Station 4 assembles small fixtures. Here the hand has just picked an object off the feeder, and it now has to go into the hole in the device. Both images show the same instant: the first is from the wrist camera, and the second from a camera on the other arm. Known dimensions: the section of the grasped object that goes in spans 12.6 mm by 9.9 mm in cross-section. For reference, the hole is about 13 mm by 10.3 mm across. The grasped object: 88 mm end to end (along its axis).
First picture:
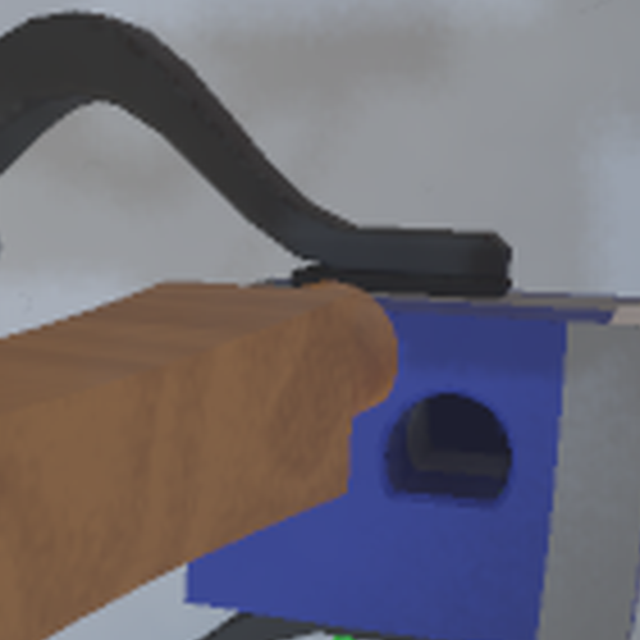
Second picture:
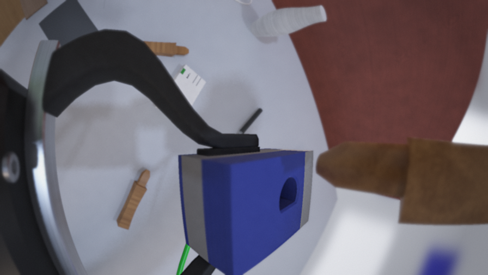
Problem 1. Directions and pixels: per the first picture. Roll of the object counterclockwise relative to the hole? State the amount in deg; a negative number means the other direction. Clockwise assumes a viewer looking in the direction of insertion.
1

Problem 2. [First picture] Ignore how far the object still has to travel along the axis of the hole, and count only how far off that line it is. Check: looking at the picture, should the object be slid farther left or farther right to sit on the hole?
Farther right

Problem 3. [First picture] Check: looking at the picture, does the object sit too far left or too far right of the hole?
Too far left

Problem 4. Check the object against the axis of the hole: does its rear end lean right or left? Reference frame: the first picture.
Left

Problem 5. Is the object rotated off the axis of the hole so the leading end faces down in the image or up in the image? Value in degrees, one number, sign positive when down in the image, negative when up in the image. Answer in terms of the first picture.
-1

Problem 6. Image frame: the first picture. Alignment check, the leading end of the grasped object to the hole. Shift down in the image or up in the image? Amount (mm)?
Down, 12.7 mm

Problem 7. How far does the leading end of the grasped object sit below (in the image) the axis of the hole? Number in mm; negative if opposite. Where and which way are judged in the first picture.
-12.7
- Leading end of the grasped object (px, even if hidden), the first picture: (357, 343)
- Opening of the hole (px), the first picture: (446, 460)
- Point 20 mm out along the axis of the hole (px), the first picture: (403, 508)
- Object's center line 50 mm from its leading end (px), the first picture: (63, 459)
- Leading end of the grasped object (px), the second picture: (320, 164)
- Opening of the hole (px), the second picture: (290, 196)
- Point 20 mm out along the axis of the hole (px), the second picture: (348, 205)
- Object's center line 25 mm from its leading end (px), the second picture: (418, 175)
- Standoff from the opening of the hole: 12.3 mm
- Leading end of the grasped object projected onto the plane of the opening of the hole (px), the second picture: (280, 161)
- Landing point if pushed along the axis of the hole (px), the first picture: (387, 326)
